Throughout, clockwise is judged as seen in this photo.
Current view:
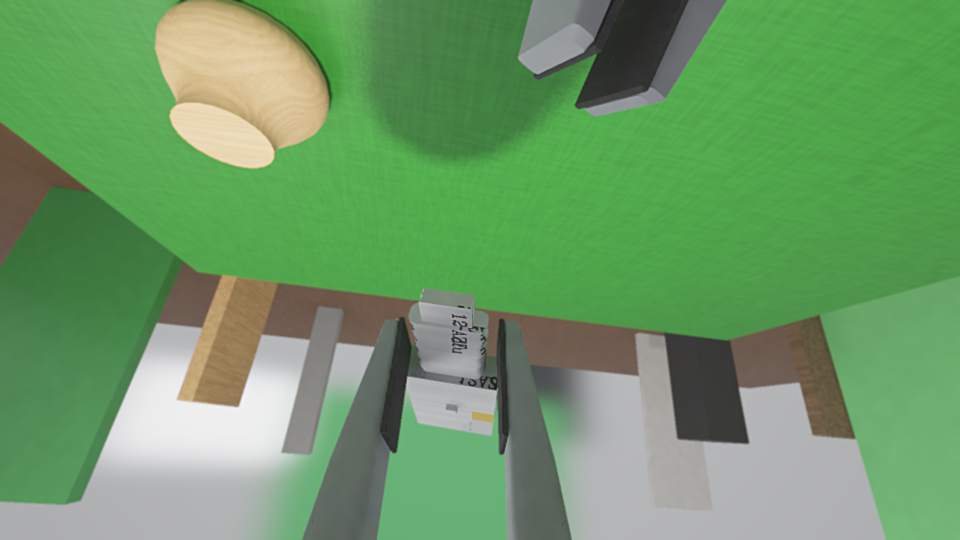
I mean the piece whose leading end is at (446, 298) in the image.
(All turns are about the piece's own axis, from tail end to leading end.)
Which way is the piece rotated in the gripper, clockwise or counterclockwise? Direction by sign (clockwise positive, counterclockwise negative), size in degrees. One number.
+9
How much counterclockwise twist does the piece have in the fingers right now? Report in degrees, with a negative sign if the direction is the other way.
-9
